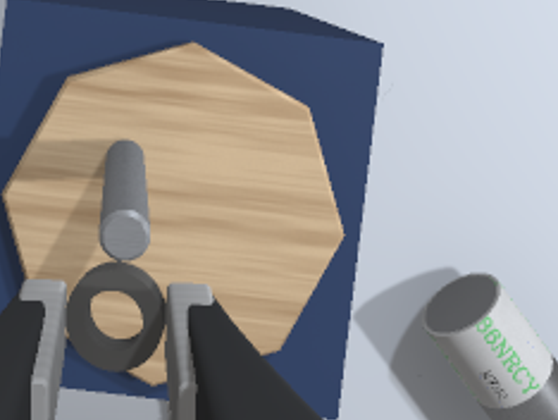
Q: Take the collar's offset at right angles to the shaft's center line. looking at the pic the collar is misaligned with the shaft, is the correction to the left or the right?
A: to the right
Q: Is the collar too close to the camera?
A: No.
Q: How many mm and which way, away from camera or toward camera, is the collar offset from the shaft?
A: 10.6 mm away from the camera.
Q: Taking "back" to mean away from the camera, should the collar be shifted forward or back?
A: forward
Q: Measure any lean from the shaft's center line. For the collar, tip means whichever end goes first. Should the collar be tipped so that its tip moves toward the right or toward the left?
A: Its tip should move toward the left.
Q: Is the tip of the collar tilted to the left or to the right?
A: The tip is tilted to the right.
